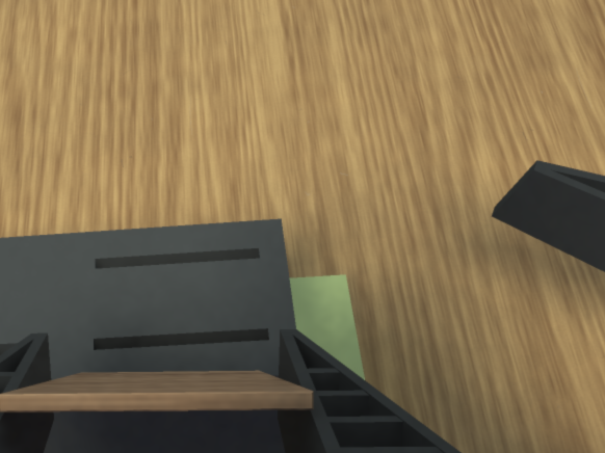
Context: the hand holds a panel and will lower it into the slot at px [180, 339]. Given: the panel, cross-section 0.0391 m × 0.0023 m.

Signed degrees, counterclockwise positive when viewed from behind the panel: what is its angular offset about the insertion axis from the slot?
-2

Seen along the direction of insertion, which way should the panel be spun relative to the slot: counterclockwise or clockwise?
It should be spun counterclockwise.

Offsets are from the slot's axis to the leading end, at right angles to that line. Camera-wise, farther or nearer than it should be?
Nearer

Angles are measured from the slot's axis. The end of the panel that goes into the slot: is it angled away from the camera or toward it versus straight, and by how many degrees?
Away from the camera, 34°

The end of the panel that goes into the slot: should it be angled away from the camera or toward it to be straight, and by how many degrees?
Toward the camera, 34°

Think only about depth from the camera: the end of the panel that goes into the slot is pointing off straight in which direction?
Away from the camera

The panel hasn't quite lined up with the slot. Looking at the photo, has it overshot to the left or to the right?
It has overshot to the left.

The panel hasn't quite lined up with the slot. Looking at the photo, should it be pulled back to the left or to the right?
It should be pulled back to the right.
